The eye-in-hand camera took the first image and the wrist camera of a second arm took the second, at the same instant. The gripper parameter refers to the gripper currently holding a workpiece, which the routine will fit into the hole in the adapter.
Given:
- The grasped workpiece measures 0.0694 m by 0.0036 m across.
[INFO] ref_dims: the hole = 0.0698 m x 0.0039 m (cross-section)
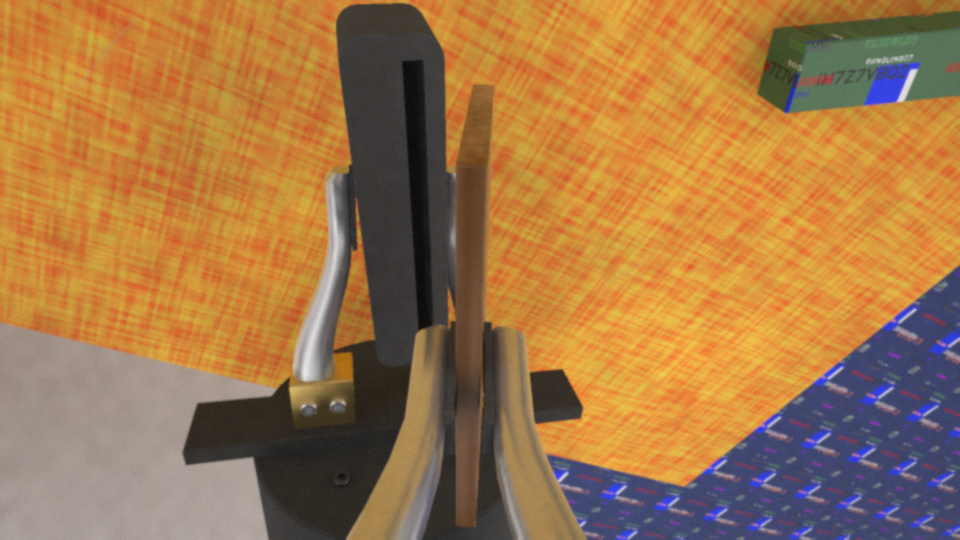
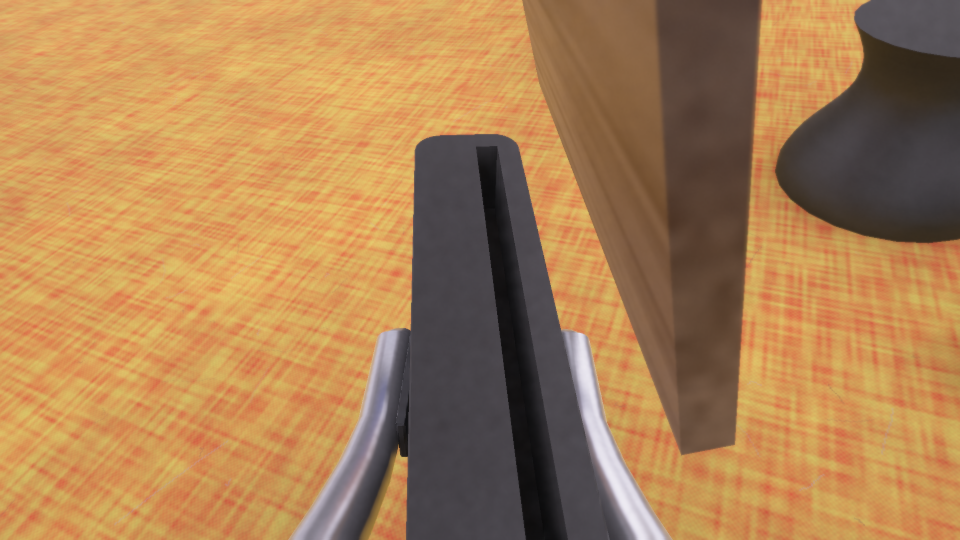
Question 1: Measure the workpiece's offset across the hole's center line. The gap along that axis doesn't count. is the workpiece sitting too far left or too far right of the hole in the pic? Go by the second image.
too far right

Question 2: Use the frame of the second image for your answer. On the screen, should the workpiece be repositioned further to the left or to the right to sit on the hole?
It should be repositioned further to the left.

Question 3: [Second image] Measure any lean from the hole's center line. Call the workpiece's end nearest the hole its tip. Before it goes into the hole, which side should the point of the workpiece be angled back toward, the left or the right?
It should be angled back toward the left.

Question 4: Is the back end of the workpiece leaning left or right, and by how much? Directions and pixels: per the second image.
Left, 16°

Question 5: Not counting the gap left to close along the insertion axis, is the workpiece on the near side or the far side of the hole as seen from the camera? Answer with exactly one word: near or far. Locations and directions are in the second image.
far

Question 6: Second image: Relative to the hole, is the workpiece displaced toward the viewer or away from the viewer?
Away from the viewer
